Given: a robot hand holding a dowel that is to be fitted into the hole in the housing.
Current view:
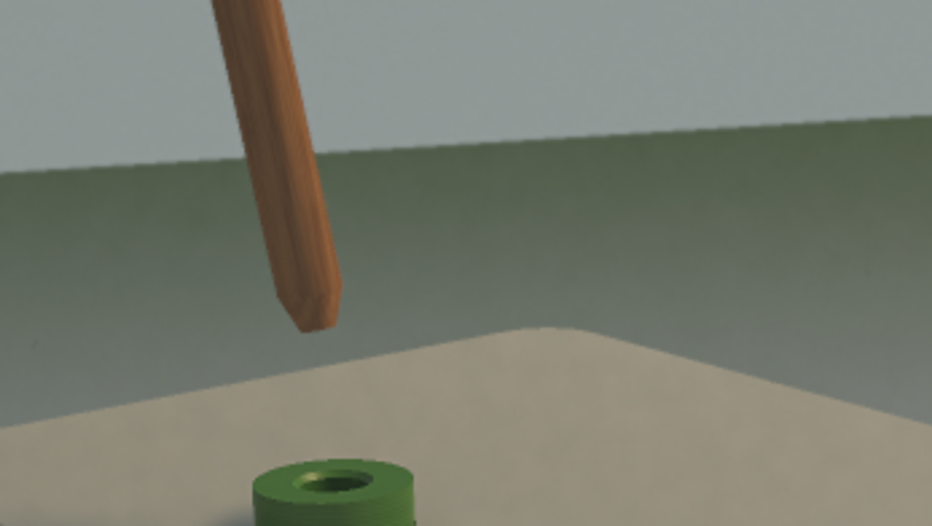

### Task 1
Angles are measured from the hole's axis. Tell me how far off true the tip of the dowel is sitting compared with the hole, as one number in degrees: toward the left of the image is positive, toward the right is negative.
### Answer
-9°

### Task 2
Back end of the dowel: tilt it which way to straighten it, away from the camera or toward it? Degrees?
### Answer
Toward the camera, 6°

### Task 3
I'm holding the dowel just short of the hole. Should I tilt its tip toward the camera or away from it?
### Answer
Away from the camera.

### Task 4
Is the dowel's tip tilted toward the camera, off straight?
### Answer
Yes.
